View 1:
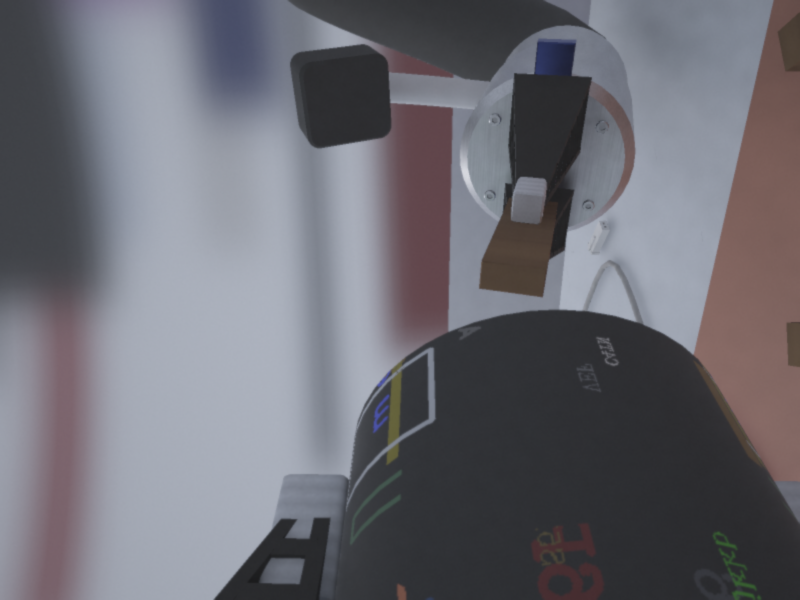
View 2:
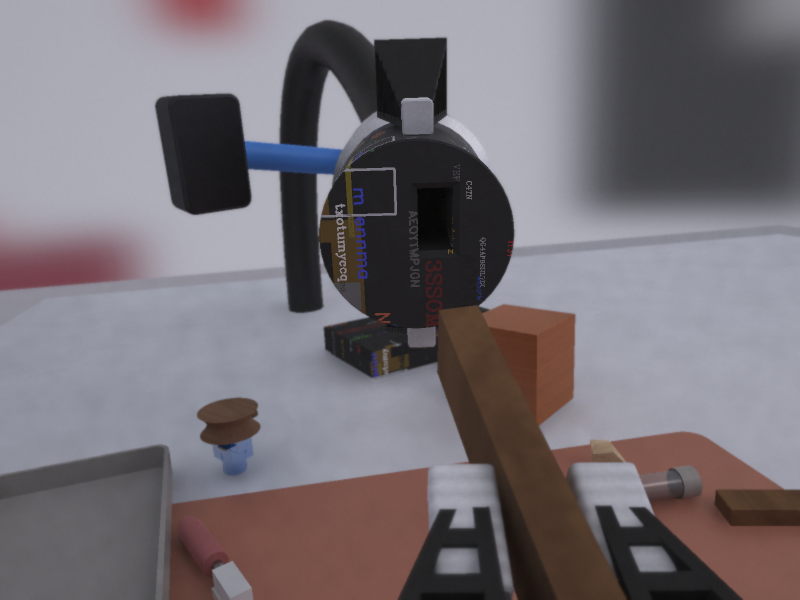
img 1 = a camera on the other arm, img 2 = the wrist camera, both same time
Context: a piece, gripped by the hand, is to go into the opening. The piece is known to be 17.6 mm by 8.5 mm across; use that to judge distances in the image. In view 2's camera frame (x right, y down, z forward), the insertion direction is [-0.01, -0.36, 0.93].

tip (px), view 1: (511, 279)
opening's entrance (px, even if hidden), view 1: (496, 474)
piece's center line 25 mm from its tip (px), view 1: (521, 248)
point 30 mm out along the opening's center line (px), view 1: (482, 364)
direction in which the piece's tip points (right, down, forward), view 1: [-0.28, 0.41, -0.87]
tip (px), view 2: (456, 338)
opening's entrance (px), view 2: (435, 221)
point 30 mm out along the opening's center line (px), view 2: (443, 247)
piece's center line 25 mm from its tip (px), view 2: (491, 422)
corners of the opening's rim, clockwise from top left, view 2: (417, 189), (453, 188), (453, 251), (418, 252)
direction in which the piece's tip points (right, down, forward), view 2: [-0.18, -0.57, 0.80]
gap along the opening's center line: 65 mm
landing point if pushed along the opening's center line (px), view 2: (436, 254)
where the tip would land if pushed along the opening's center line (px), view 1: (557, 475)

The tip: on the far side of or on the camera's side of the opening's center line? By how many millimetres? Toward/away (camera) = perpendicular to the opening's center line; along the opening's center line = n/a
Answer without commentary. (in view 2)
11 mm to the far side

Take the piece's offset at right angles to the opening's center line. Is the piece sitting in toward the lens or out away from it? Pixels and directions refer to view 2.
out

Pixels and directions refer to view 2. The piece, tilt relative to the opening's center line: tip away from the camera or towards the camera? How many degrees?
16.3° towards

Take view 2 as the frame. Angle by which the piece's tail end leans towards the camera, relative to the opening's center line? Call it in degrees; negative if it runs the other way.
-16.3

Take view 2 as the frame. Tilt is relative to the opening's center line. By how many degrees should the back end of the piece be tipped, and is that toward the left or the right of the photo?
6.0°, toward the left.

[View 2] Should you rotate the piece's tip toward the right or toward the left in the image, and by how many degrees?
Toward the right, 6.0°

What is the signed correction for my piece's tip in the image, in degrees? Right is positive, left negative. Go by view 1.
11.7°

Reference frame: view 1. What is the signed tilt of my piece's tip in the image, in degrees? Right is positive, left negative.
-11.7°
